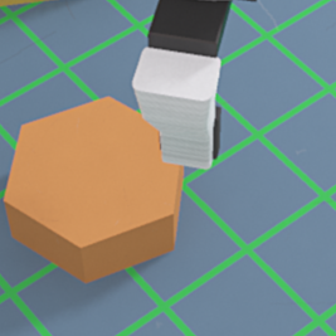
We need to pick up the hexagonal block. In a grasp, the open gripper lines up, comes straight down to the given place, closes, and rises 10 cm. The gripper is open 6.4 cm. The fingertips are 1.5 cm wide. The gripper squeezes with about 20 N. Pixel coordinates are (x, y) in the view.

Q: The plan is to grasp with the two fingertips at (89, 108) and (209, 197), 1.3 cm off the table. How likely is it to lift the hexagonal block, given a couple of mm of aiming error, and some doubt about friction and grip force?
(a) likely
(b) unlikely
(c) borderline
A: c
